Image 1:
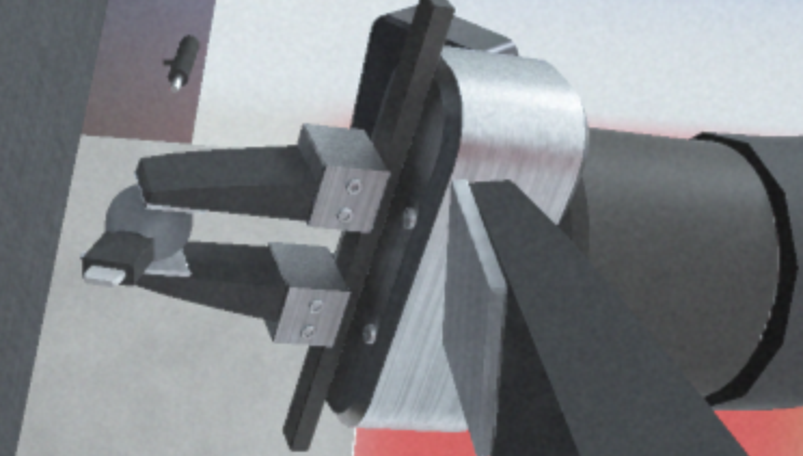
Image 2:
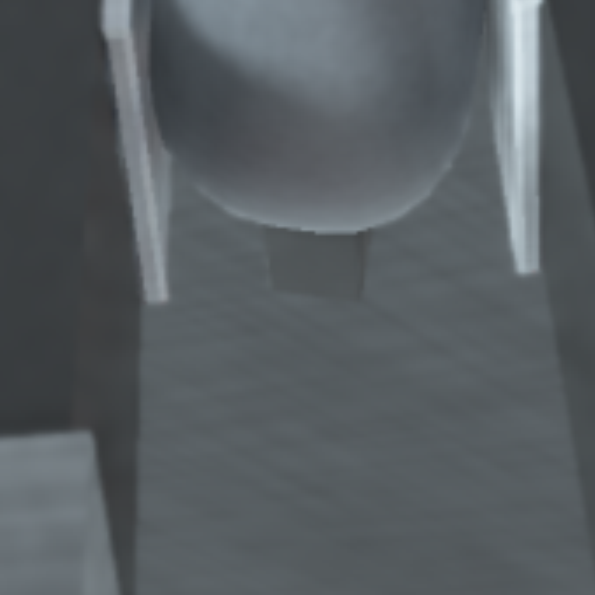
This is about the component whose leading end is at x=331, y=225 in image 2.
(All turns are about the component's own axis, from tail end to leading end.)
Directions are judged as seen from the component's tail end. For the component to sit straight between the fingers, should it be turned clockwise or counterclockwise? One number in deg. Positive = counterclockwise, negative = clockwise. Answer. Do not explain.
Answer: 13
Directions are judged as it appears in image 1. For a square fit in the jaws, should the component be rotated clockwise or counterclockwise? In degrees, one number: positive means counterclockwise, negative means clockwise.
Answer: -13
